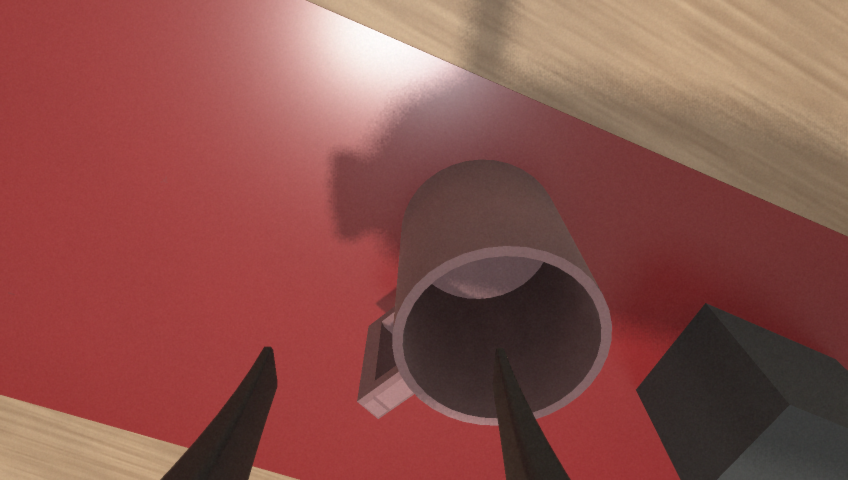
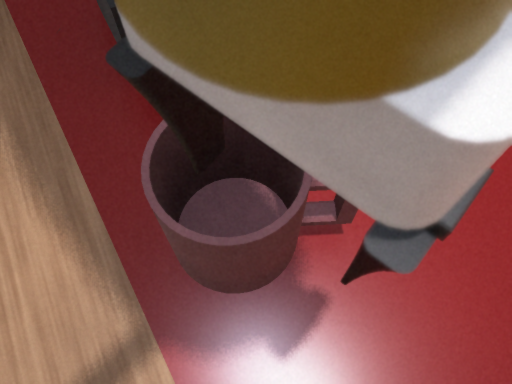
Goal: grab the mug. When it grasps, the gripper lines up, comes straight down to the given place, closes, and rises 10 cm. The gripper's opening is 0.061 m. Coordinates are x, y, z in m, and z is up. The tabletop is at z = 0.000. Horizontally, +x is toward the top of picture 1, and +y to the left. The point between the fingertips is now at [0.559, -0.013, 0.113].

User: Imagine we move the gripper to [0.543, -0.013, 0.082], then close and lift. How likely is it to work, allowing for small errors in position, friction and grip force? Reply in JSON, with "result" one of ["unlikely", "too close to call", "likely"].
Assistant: {"result": "too close to call"}

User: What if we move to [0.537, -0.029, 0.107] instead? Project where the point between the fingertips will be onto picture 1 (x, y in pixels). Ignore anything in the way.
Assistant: [440, 410]

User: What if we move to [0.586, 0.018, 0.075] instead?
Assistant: [292, 222]

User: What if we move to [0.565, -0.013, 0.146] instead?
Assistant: [374, 441]

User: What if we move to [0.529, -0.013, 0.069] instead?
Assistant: [394, 353]
